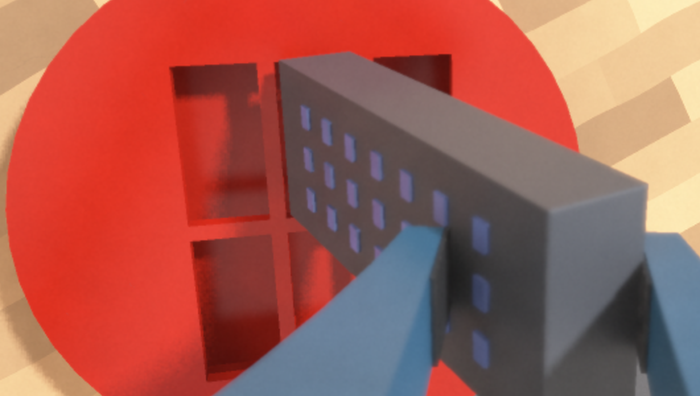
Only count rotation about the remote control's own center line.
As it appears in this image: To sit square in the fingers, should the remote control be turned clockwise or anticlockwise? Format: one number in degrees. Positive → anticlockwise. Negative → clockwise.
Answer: 0
